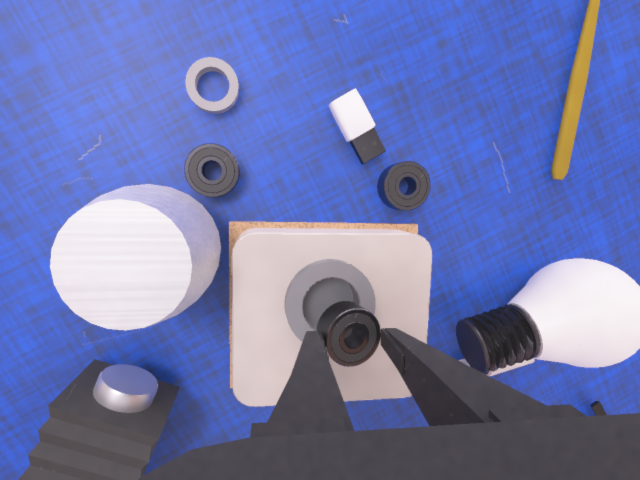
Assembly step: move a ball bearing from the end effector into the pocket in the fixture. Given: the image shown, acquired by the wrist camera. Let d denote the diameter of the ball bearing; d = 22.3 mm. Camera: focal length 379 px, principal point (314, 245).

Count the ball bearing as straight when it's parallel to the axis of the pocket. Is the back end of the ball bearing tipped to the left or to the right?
right
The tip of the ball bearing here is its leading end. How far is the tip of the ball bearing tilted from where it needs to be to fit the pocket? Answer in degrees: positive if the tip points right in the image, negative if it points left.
-11°
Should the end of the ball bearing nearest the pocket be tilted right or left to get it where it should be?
right
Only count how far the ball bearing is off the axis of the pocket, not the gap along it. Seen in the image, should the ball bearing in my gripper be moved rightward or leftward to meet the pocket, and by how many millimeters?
Leftward, 3.9 mm
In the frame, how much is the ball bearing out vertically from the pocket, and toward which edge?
7.8 mm, toward the bottom edge
